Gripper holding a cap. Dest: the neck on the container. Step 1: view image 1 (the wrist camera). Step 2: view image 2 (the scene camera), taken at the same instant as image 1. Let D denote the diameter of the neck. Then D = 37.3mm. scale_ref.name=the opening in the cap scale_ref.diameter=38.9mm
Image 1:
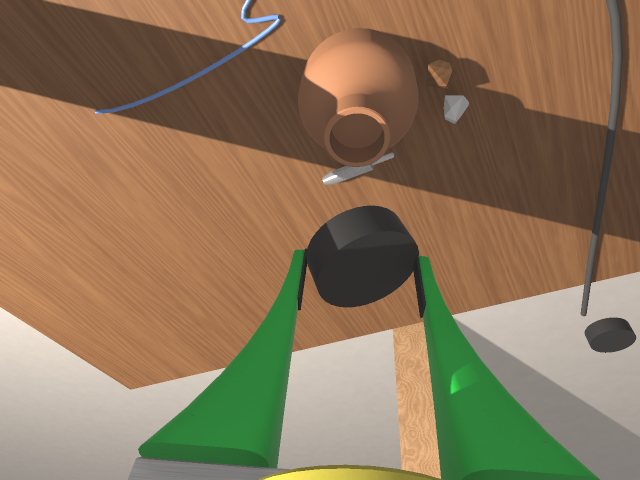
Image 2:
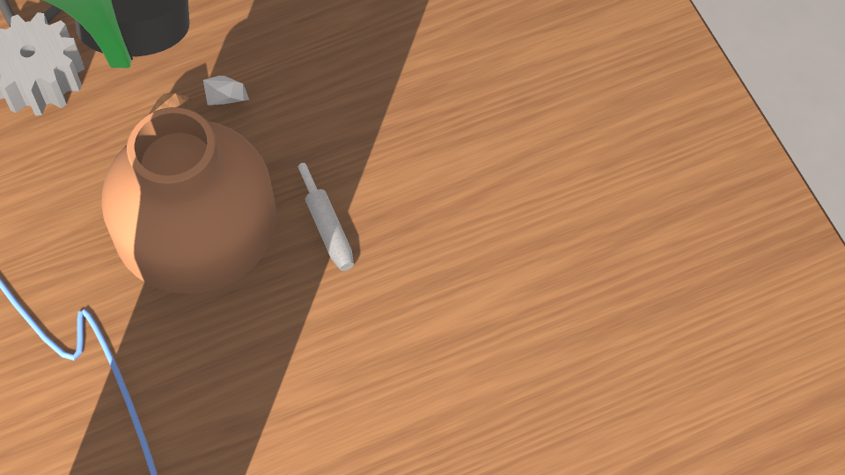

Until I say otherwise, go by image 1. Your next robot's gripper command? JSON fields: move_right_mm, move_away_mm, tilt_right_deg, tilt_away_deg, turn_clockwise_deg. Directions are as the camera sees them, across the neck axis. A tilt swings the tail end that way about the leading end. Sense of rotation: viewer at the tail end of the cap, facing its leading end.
{"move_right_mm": 0.1, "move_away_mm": 0.2, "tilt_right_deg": -22, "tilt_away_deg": -3, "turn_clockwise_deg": 0}
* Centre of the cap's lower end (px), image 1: [354, 245]
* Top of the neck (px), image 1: [356, 139]
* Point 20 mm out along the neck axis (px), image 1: [356, 158]
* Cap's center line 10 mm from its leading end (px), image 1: [364, 263]
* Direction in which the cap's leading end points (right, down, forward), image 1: [-0.30, -0.67, 0.68]
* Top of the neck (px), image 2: [170, 144]
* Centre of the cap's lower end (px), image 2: [133, 25]
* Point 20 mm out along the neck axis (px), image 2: [162, 119]
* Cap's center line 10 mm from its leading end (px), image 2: [131, 2]
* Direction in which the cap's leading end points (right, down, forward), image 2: [-0.04, 0.75, 0.66]
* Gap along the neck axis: 86 mm
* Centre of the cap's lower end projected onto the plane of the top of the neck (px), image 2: [170, 144]
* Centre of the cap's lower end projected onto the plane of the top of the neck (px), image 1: [356, 138]
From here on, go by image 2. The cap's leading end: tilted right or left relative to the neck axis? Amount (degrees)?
10.0° left
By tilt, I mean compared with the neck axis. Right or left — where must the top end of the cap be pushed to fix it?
It must be pushed to the left.
